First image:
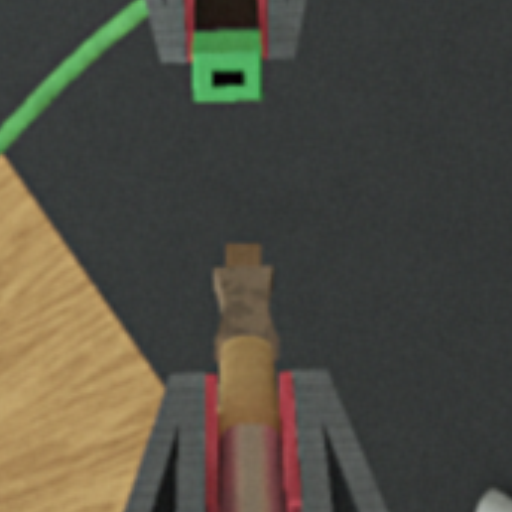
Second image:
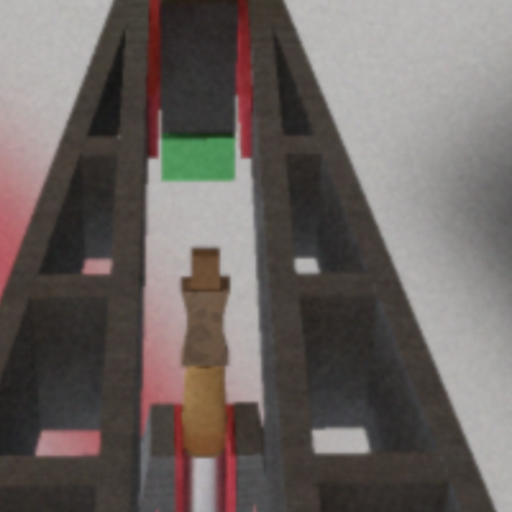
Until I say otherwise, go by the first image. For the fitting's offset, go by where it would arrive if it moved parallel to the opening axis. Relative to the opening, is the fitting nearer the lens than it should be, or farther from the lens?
Farther

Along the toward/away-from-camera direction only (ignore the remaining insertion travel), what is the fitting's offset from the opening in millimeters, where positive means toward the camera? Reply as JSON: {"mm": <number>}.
{"mm": -10}

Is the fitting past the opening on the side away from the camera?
Yes

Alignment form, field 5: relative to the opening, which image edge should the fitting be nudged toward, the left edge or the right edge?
Left edge

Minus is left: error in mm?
1 mm

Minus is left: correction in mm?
-1 mm
